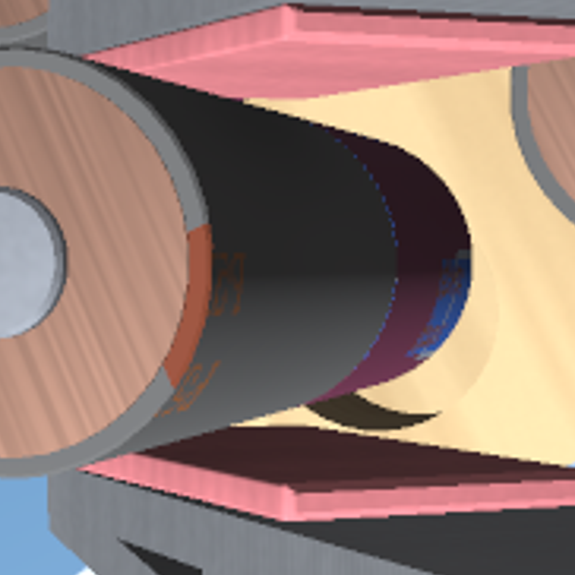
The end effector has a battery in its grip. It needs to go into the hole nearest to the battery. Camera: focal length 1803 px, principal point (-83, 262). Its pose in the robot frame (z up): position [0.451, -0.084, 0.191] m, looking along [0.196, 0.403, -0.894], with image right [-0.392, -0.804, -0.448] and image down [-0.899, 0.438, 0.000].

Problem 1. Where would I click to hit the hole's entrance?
(373, 310)

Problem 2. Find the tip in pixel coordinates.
(343, 262)

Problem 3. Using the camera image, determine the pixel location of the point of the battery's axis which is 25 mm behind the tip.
(259, 262)

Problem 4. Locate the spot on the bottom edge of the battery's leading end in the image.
(343, 388)

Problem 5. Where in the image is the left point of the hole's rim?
(254, 308)

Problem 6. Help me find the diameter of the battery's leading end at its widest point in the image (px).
253

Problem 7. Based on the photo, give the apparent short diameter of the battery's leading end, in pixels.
251

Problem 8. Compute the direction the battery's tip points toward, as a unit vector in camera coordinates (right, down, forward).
[0.45, 0.00, 0.89]

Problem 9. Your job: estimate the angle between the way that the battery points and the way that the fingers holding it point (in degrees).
47

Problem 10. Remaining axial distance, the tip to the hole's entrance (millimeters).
Can't tell exactly when looking along the axis: about 5 to 22 mm. A side view would help.

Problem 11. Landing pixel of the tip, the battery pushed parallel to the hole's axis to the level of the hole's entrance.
(374, 262)

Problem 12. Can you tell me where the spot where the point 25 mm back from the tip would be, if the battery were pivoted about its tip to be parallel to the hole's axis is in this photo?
(259, 262)

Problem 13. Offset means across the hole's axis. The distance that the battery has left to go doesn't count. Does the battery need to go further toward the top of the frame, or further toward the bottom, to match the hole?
Further toward the bottom

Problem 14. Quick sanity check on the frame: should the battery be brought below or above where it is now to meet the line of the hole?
Below

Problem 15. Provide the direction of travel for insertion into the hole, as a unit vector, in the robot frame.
[0.00, 0.00, -1.00]

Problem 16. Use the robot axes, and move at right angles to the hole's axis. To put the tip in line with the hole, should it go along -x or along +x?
-x

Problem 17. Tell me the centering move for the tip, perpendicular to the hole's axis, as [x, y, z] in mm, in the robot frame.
[-3.8, 1.9, 0.0]
